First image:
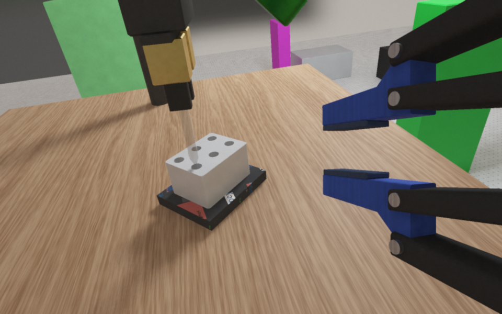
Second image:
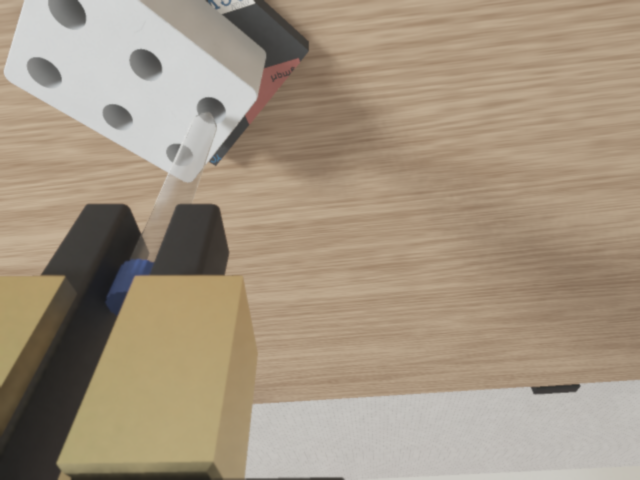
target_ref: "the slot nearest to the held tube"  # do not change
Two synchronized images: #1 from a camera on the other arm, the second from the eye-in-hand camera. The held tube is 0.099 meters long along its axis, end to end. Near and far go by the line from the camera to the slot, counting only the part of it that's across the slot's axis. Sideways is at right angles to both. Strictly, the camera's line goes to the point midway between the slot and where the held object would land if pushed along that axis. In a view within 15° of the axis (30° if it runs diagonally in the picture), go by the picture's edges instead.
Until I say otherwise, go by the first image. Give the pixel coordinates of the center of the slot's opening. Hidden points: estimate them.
(196, 166)
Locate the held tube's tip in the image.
(195, 164)
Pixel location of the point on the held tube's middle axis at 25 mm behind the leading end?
(191, 145)
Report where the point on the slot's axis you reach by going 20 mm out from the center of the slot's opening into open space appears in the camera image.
(193, 151)
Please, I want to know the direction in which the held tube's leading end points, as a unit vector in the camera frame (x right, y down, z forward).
[0.09, 0.84, 0.53]
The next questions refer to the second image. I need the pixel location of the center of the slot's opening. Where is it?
(211, 110)
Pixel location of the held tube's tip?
(208, 115)
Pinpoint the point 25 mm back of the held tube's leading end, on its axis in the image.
(196, 146)
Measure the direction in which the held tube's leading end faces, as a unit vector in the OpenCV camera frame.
[-0.02, -0.71, 0.71]
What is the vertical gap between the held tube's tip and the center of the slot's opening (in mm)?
2.5
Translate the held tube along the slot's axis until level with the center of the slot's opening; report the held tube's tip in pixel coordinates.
(209, 112)
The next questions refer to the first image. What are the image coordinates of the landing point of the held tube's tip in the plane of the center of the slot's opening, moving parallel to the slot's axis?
(195, 166)
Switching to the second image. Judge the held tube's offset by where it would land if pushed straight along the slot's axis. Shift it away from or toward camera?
Toward
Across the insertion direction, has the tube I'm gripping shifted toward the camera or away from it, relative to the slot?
It has shifted away from the camera.
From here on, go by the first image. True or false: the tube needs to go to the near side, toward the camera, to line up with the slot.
True
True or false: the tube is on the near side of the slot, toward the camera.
False
